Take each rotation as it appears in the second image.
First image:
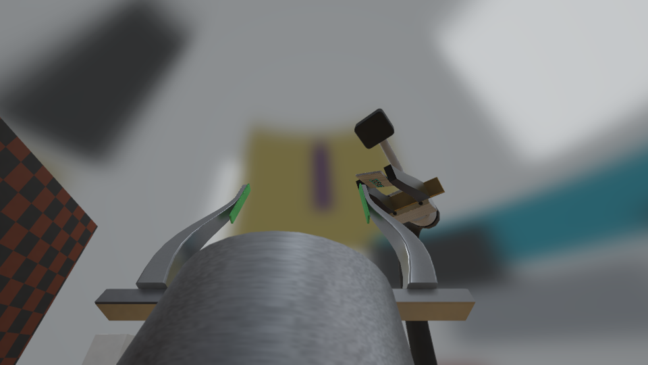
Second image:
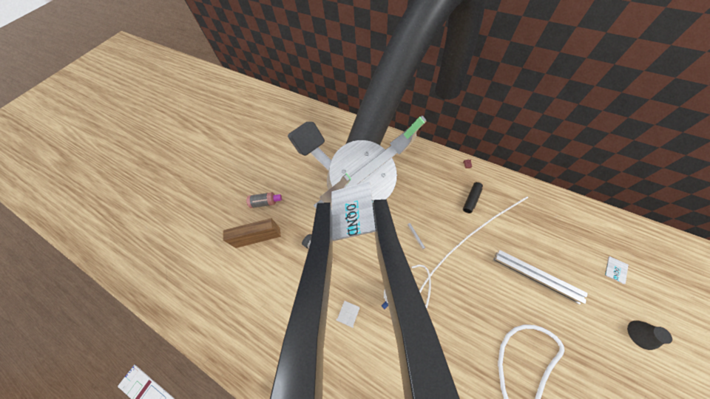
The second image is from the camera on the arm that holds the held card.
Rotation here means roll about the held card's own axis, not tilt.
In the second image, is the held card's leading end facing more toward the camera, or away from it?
away

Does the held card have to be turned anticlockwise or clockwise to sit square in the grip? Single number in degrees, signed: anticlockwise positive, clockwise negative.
-20

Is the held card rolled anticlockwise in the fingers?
yes

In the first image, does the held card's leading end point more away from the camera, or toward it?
toward
